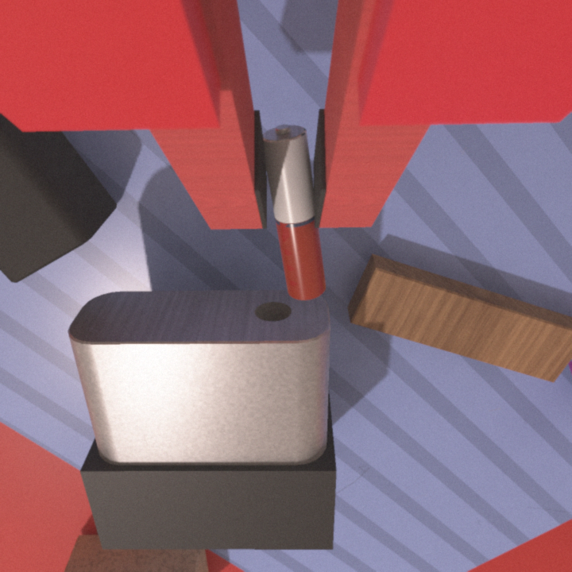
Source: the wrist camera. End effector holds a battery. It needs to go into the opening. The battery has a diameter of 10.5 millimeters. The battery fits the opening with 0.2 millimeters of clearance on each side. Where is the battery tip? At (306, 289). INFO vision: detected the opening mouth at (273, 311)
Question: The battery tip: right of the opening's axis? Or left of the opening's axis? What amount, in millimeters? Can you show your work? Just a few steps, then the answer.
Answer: Leading end at (306, 289), opening at (273, 311)
Gap along the axis ≈ 11.0 mm
Pushed straight in, it lands at (306, 323)
Its miss has a component of 33.4 px right
Scale that way ≈ 3.45 px/mm
Offset = 33.4 / 3.45 = 9.7 mm
=> right, 9.7 mm

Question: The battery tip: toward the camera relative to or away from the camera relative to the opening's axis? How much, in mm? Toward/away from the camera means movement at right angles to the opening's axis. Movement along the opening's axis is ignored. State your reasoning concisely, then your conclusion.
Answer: Leading end at (306, 289), opening at (273, 311)
Gap along the axis ≈ 11.0 mm
Pushed straight in, it lands at (306, 323)
Its miss has a component of 12.4 px toward the camera
Scale that way ≈ 1.85 px/mm
Offset = 12.4 / 1.85 = 6.7 mm
=> toward, 6.7 mm

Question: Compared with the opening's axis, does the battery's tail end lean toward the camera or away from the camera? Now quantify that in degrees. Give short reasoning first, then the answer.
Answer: Leading end at (306, 289)
30 mm back along its center line: (291, 189)
If it were straight, that would be at (307, 183)
The difference has a component of 3.9 px toward the camera
At about 1.31 px/mm, that's 3.9 / 1.31 = 3.0 mm
Its tail end leans asin(3.0 / 30) = 6° that way, so its leading end points away from the camera
=> toward, 6°

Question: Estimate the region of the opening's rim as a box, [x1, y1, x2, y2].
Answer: [254, 301, 291, 321]

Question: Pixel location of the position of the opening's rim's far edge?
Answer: (273, 301)

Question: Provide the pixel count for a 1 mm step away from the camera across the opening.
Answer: 1.8

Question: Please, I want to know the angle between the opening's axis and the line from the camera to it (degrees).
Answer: 58°

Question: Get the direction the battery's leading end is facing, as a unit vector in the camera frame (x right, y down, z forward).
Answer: [0.14, 0.81, 0.56]
